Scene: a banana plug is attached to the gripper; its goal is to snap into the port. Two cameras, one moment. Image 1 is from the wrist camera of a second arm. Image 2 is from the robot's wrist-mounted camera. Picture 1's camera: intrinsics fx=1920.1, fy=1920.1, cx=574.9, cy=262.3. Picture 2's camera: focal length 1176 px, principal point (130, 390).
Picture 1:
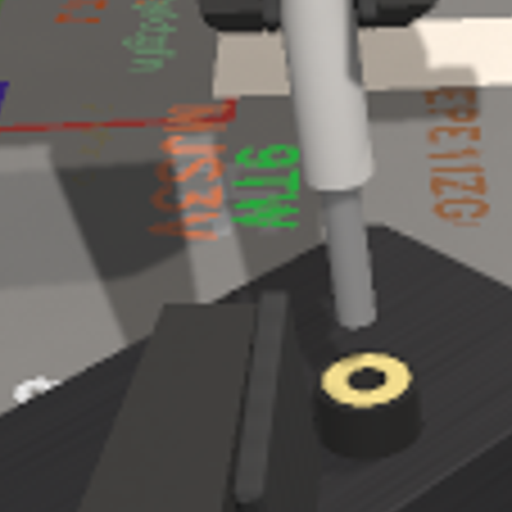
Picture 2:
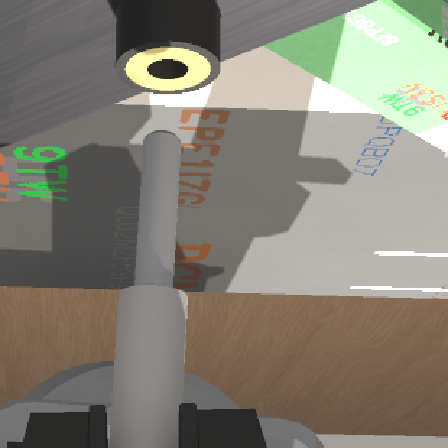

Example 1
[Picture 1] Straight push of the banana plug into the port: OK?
No. Tilt the banana plug's back end 3° to the right, pivoting on its tip. Shift the banana plug 1 mm to the right. Then slide it straight in.
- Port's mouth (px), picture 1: (366, 379)
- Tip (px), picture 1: (357, 321)
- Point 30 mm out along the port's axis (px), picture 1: (348, 133)
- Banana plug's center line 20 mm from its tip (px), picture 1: (335, 155)
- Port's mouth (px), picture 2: (167, 69)
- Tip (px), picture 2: (162, 135)
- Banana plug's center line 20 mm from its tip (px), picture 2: (152, 314)
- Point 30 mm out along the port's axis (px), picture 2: (165, 336)
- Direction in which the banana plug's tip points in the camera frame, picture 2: [0.06, -0.97, 0.24]
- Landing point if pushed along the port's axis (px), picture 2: (162, 70)
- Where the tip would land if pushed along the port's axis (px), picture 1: (361, 381)
